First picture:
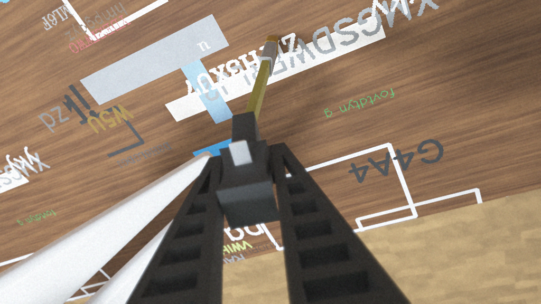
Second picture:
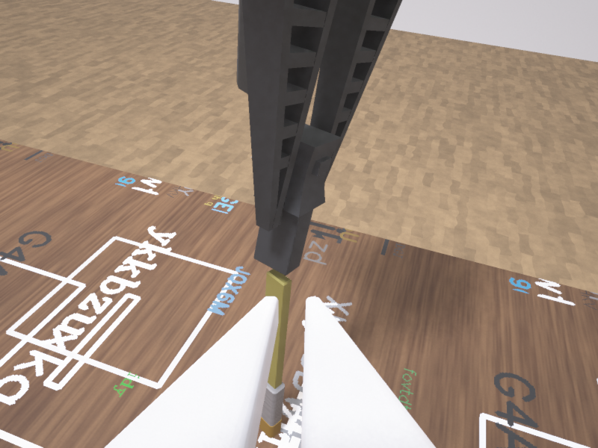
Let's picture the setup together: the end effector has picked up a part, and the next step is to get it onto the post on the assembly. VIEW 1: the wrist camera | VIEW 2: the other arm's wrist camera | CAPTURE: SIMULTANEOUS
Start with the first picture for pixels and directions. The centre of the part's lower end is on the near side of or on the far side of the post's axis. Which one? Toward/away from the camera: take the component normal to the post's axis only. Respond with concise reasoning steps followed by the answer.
The first picture: leading end at (246, 127), post at (249, 124)
The second picture: leading end at (276, 262), post at (279, 275)
Let g be the gap along the axis, d the offset away from the first picture's camera, and s the offset to the right in the first picture
s ≈ -0.5 mm
In the first picture it looks 1.3 mm out along the axis: 0.54 g + 0.84 d = 1.3
In the second picture it looks 4.2 mm out along the axis: 0.74 g - 0.58 d + 0.34 s = 4.2
Solving: g = 4.7 mm, d = -1.5 mm
=> near side
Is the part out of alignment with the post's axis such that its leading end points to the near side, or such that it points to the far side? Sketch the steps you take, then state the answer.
Leading end at (246, 127)
30 mm back along its center line: (248, 175)
If it were straight, that would be at (232, 174)
The difference has a component of 3.4 px to the near side
At about 2.33 px/mm, that's 3.4 / 2.33 = 1.5 mm
Its tail end leans asin(1.5 / 30) = 3° that way, so its leading end points to the far side
=> far side
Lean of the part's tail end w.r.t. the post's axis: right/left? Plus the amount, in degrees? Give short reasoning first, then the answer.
Leading end at (246, 127)
30 mm back along its center line: (248, 175)
If it were straight, that would be at (232, 174)
The difference has a component of 15.2 px right
At about 3.05 px/mm, that's 15.2 / 3.05 = 5.0 mm
Its tail end leans asin(5.0 / 30) = 10° that way, so its leading end points left
=> 10° right
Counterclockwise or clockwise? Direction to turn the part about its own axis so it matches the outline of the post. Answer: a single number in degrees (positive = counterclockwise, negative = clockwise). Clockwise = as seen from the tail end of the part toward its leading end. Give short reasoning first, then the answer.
Across its leading end, its midline runs from (235, 129) to (257, 125)
Matched to the post, that would run from (235, 127) to (257, 127)
So it's rolled about 12° counterclockwise
=> -12
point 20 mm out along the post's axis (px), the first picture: (240, 152)
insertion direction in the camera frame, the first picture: [0.11, -0.58, 0.81]
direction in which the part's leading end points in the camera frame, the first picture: [-0.06, -0.58, 0.81]
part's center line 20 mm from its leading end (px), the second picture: (288, 209)
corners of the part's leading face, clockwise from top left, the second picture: (252, 258), (267, 249), (300, 266), (285, 276)
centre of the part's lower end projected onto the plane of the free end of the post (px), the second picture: (275, 273)
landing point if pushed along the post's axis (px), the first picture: (248, 121)
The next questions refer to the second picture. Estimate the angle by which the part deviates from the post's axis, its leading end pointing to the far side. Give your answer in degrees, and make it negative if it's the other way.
-7
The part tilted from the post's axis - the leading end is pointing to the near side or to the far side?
near side
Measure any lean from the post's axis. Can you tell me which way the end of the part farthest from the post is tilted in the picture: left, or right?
Right
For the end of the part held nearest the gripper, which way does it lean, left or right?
right
